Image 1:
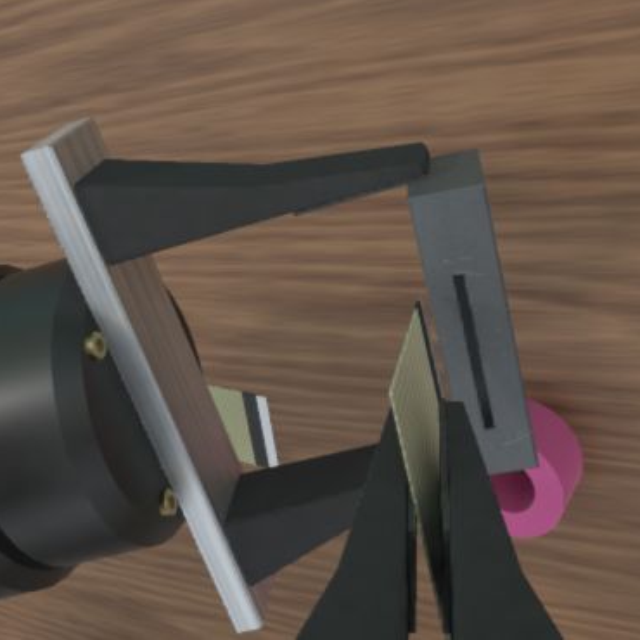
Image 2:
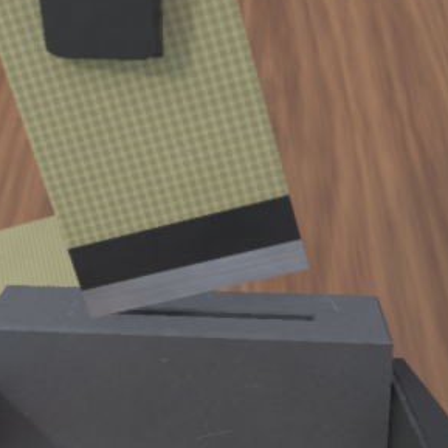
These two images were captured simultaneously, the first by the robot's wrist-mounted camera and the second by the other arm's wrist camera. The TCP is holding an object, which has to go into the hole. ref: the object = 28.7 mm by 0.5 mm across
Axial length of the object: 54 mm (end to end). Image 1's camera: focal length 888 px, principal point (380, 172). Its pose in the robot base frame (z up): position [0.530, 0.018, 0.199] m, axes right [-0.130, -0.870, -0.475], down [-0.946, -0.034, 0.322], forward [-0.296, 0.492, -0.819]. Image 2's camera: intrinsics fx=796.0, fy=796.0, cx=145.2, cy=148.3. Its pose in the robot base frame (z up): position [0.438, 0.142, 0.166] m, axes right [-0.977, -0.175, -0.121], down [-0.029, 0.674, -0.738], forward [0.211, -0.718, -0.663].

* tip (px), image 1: (438, 380)
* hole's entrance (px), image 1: (474, 355)
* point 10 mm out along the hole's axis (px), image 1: (477, 386)
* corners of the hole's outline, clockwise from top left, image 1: (453, 277), (463, 275), (494, 428), (485, 430)
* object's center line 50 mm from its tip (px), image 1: (421, 509)
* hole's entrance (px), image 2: (201, 312)
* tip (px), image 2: (197, 293)
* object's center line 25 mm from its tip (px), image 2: (140, 108)
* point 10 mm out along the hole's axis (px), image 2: (200, 245)
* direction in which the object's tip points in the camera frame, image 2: [0.29, 0.93, 0.24]
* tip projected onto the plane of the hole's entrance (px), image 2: (198, 336)
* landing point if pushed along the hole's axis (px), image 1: (438, 361)
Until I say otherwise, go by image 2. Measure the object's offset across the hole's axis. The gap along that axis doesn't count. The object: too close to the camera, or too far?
Too close
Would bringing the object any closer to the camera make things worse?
Yes
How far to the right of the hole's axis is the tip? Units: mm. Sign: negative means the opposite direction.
-0.5
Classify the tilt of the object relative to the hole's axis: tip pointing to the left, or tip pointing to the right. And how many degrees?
right, 15 degrees
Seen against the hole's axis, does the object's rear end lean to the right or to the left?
left
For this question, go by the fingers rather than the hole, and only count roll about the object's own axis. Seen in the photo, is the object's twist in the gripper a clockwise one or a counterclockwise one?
It's a counterclockwise twist.
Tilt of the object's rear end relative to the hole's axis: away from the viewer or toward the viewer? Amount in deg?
away, 1 degree
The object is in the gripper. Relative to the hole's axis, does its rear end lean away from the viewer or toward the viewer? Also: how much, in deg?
away, 1 degree
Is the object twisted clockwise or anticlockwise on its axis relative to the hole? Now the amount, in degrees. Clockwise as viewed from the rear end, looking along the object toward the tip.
anticlockwise, 1 degree
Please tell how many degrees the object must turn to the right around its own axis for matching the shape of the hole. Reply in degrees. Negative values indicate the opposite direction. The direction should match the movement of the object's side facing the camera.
-1
